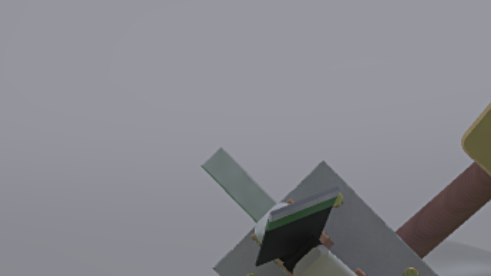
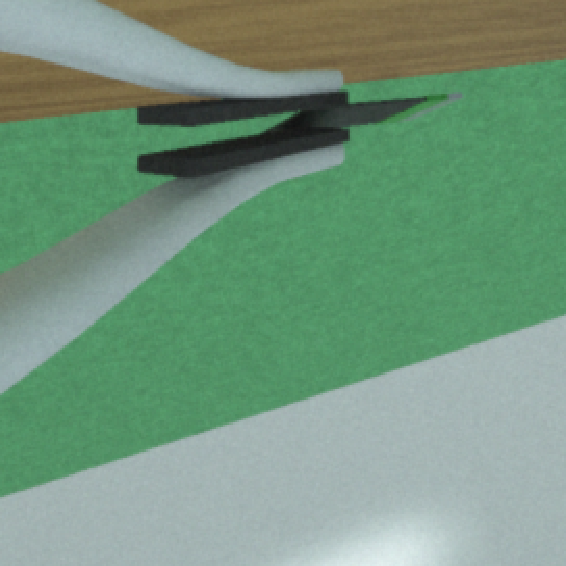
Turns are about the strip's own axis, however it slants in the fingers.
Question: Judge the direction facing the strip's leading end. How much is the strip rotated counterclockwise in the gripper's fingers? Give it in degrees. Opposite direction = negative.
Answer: -19
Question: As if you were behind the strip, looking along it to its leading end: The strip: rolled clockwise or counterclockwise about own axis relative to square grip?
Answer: Counterclockwise
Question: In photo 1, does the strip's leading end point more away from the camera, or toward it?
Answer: Toward
